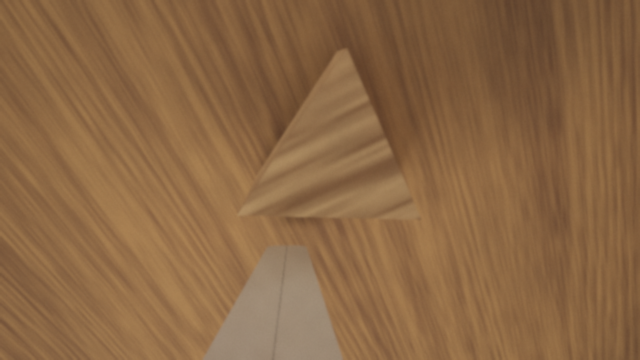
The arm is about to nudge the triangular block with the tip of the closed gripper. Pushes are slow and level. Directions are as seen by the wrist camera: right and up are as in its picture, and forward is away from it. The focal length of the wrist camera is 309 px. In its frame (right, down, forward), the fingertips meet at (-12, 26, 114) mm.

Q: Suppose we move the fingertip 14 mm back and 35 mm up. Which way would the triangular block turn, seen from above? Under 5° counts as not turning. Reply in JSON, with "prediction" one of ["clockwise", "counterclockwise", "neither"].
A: {"prediction": "clockwise"}

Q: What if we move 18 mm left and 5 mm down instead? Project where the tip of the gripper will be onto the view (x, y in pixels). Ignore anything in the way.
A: (239, 264)
